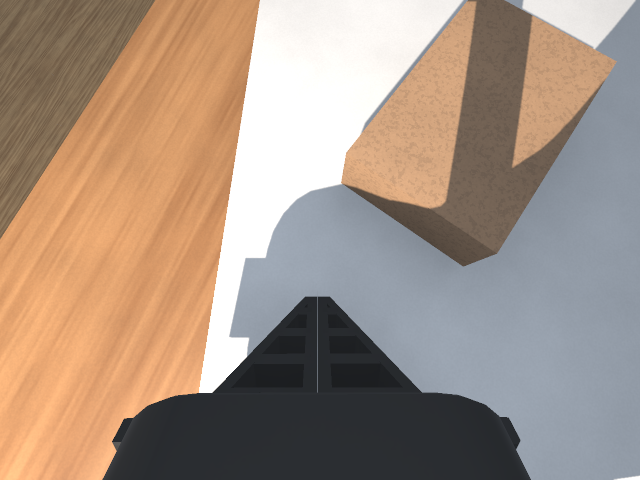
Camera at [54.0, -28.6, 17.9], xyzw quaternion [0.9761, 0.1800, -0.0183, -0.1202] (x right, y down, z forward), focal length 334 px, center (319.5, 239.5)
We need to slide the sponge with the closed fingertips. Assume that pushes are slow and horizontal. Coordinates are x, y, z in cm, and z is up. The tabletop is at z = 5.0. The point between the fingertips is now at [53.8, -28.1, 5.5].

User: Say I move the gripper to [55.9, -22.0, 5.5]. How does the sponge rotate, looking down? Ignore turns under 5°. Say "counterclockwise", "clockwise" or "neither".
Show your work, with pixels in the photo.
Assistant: The push goes from [317, 307] to [421, 181].
In the photo, it goes mostly up.
The center of mass is at [471, 125]. Projected to the push's height, it's at [463, 135].
The push's line passes through the center of mass.
Pushing up, through the center of mass, slides it with almost no turn.
Answer: neither

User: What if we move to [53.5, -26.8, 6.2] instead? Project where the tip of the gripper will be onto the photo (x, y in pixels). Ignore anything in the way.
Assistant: [324, 270]

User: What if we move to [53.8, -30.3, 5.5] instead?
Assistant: [294, 368]
